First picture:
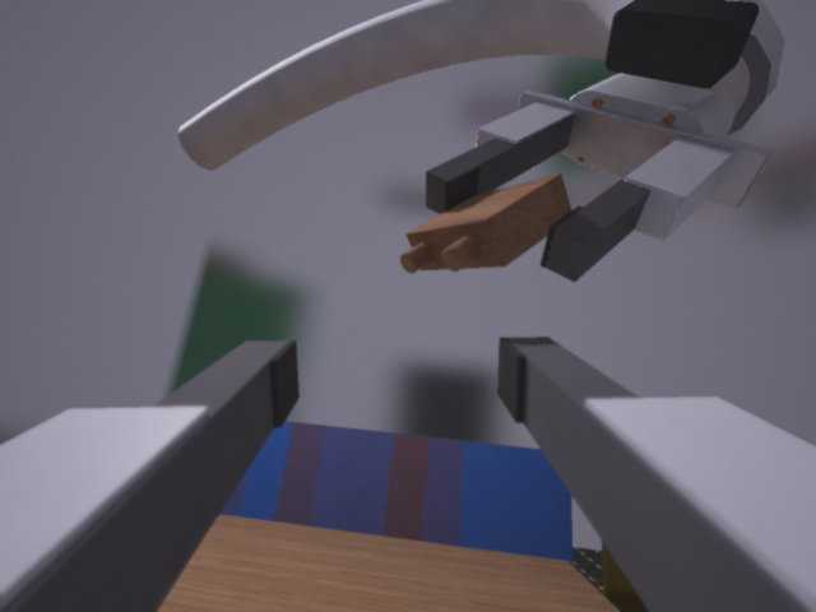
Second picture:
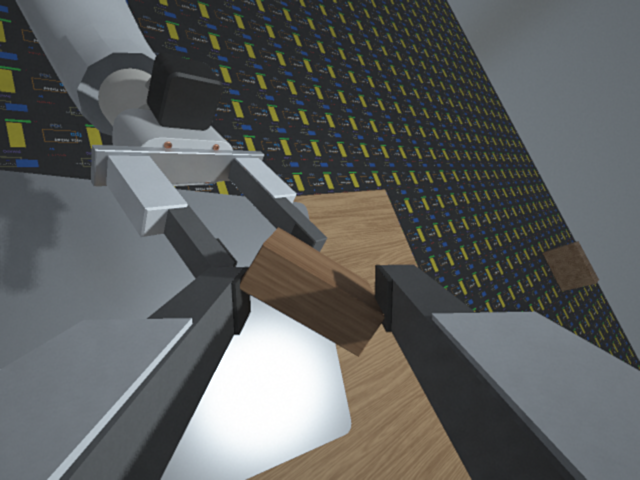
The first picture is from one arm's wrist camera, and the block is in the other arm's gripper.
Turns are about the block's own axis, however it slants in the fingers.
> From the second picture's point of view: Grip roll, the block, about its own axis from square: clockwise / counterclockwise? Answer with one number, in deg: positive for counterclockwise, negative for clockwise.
-32

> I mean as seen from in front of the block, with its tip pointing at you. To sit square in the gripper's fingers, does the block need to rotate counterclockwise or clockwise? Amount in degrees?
clockwise, 32°

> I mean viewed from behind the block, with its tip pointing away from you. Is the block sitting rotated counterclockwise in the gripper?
no

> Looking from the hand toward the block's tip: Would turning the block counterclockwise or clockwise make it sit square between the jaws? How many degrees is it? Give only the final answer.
counterclockwise, 32°
